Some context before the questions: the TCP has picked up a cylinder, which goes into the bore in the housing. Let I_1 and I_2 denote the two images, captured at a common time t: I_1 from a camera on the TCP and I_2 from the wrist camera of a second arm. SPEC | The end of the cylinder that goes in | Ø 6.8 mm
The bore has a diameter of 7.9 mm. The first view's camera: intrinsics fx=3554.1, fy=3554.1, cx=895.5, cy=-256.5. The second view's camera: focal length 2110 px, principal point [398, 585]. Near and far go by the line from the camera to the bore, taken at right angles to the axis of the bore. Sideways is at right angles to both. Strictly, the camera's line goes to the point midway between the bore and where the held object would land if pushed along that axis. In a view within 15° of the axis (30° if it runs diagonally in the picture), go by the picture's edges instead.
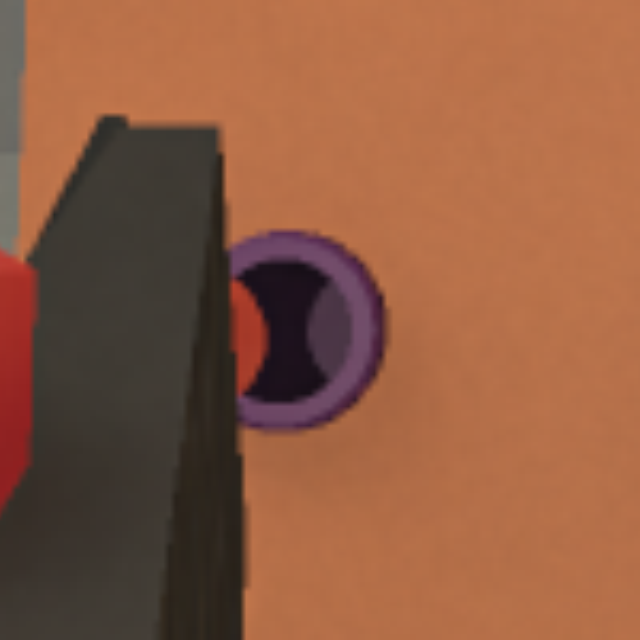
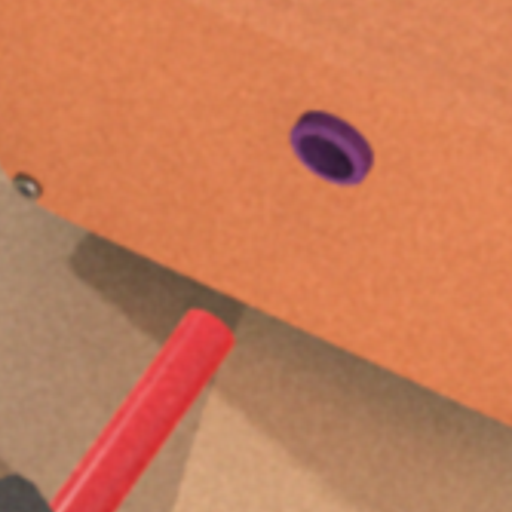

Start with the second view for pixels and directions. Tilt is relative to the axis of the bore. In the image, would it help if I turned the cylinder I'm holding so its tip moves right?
No
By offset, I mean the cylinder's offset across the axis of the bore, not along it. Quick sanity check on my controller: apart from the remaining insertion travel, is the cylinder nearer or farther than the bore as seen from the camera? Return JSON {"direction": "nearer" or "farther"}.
{"direction": "farther"}
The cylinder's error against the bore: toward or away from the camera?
Away
